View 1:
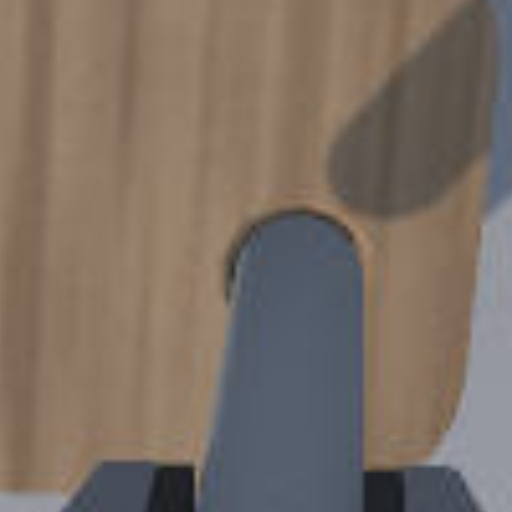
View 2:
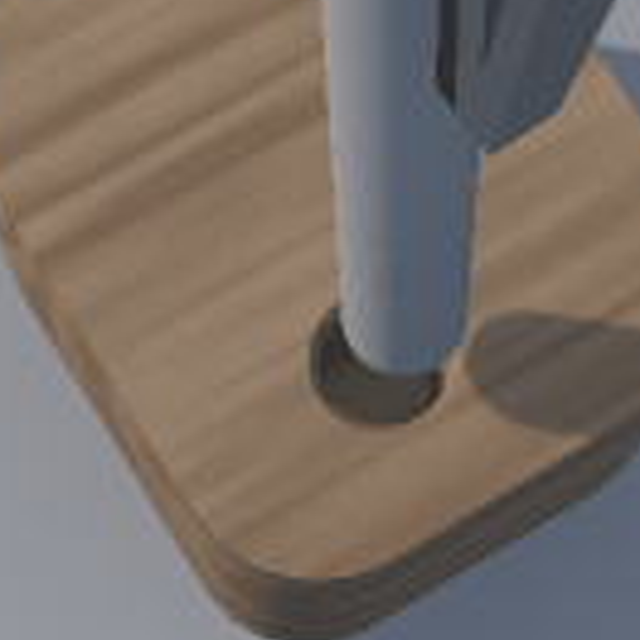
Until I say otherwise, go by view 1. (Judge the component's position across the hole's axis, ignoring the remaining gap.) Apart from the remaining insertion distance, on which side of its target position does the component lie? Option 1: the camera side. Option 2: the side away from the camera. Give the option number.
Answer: 1

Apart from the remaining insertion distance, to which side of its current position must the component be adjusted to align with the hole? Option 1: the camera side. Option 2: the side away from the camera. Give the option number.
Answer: 2

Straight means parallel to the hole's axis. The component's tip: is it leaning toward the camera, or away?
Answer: away

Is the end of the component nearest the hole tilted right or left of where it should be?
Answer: right
